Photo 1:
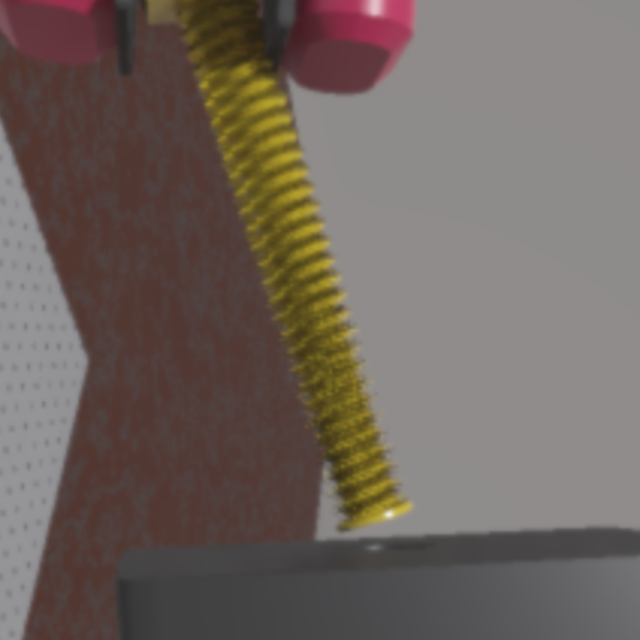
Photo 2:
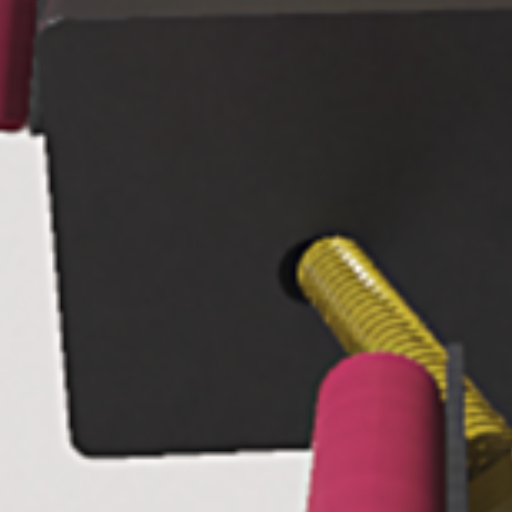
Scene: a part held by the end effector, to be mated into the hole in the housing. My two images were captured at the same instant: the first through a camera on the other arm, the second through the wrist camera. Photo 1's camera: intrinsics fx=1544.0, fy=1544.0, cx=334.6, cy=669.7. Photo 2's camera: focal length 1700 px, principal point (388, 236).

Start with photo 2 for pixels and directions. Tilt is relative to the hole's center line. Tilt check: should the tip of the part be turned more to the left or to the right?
right
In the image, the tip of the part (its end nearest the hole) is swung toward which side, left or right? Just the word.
left
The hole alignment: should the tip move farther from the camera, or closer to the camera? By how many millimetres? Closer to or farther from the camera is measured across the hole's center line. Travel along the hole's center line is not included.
1 mm farther
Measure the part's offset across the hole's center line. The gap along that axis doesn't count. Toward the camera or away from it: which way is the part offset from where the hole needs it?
Toward
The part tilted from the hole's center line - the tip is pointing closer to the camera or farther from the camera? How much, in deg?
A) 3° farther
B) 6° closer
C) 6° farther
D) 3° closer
D
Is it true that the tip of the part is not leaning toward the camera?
No
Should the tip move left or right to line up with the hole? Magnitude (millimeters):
1 mm left
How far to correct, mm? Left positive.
1 mm
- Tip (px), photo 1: (375, 521)
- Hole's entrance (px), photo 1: (390, 547)
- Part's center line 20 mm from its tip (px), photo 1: (291, 249)
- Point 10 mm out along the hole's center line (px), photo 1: (385, 409)
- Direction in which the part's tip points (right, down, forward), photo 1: [0.30, 0.94, 0.14]
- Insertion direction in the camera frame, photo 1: [0.04, 0.99, 0.13]
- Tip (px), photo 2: (331, 268)
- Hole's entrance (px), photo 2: (316, 273)
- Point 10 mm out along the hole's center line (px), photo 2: (323, 327)
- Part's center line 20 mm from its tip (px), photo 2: (419, 382)
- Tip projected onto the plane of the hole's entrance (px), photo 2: (330, 258)
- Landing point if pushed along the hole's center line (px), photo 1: (376, 548)
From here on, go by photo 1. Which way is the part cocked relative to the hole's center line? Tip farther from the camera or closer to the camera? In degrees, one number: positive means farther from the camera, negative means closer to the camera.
1
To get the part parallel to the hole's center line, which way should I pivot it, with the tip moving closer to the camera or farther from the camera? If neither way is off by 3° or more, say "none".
none
